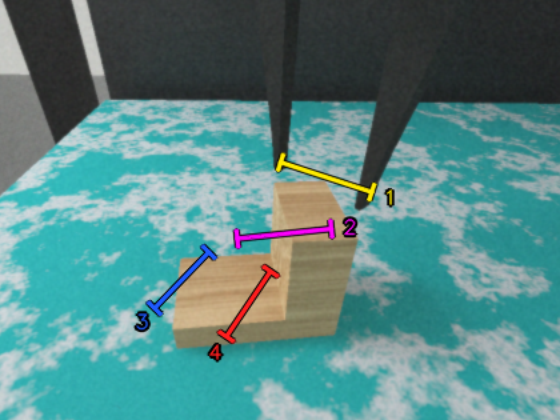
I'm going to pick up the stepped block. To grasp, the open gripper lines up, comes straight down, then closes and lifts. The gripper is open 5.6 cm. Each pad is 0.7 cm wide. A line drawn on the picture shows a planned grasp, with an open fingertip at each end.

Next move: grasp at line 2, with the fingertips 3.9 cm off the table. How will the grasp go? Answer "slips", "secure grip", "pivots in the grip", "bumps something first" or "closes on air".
secure grip
